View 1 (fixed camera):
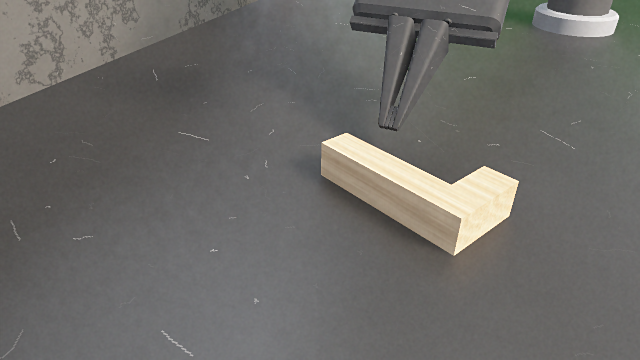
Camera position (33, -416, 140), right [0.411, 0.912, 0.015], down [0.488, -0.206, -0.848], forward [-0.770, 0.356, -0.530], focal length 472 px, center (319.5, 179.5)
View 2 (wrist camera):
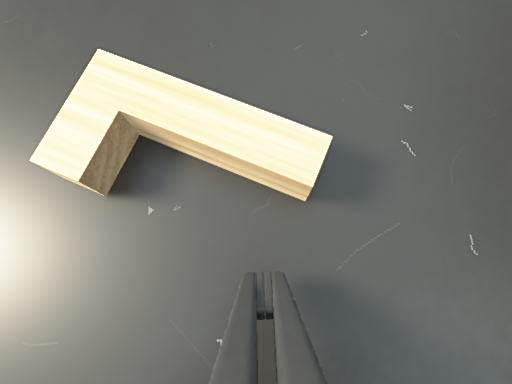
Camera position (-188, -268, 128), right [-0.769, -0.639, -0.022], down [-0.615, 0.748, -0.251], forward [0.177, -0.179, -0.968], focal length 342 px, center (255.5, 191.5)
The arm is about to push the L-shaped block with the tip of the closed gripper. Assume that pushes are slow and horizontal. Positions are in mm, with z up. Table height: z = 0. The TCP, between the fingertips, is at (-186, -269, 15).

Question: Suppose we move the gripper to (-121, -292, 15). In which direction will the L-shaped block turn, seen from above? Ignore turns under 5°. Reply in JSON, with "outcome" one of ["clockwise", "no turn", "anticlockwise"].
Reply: {"outcome": "anticlockwise"}

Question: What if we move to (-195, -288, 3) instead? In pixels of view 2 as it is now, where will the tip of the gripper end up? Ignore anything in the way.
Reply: (314, 250)
